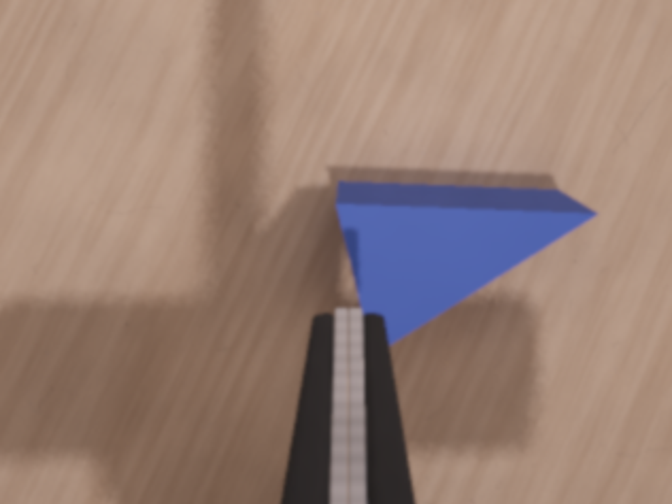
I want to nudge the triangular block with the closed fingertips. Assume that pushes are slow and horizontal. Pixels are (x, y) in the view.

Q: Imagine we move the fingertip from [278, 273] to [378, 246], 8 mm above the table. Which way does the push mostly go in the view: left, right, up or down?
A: right

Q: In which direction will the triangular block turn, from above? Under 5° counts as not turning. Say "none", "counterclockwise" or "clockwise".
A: none
